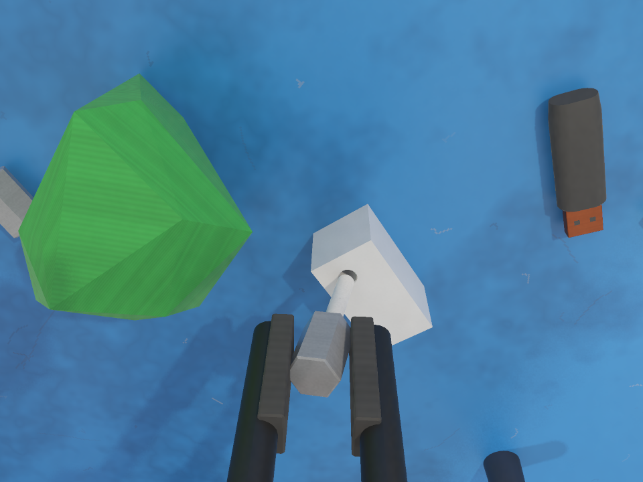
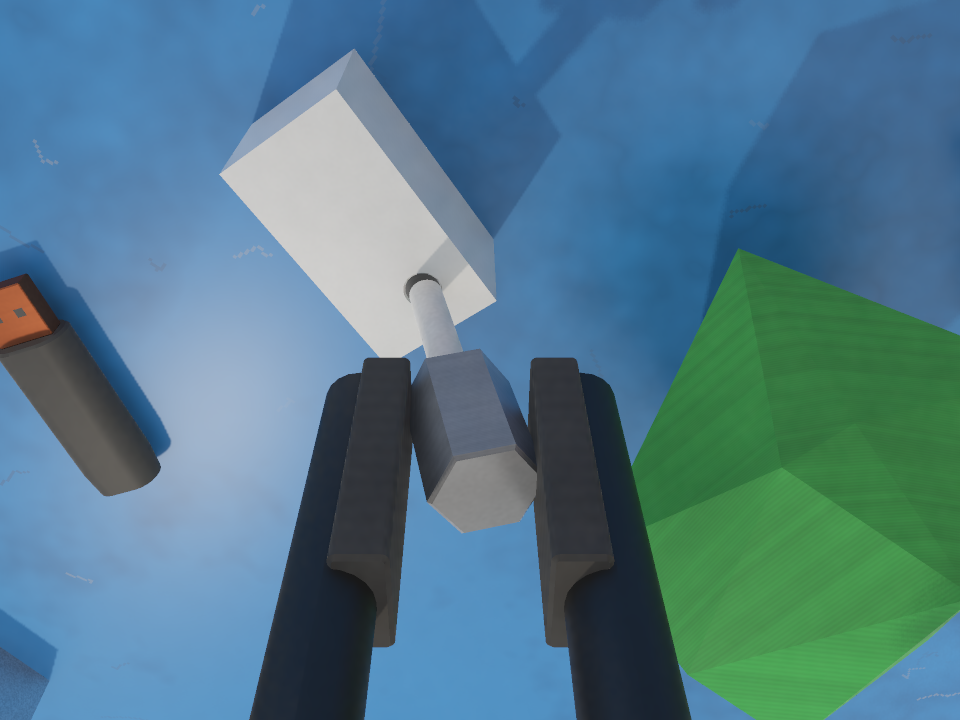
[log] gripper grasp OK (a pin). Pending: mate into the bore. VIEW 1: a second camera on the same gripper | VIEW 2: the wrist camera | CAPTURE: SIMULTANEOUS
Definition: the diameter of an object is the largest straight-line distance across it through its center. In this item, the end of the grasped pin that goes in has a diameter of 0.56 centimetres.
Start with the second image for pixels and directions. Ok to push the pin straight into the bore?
No. Swing the pin's back end 12 degrees to the left, pivoting on its tip. Shift the pin 0.5 mm to the left. Then slide it straight in.
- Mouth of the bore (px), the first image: x=347, y=277
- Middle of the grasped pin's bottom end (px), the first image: x=345, y=281
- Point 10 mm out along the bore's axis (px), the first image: x=348, y=295
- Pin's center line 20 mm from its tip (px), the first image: x=333, y=316
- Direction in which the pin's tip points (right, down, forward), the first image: [0.23, -0.48, 0.85]
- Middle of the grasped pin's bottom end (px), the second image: x=425, y=294
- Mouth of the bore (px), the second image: x=422, y=290
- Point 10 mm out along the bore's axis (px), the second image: x=420, y=319
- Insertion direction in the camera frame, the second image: [0.00, -0.54, 0.84]
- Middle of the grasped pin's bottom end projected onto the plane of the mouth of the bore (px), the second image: x=426, y=288
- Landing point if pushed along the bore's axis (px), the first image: x=345, y=278
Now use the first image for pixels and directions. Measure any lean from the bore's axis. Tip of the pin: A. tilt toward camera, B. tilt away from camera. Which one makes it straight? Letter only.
A
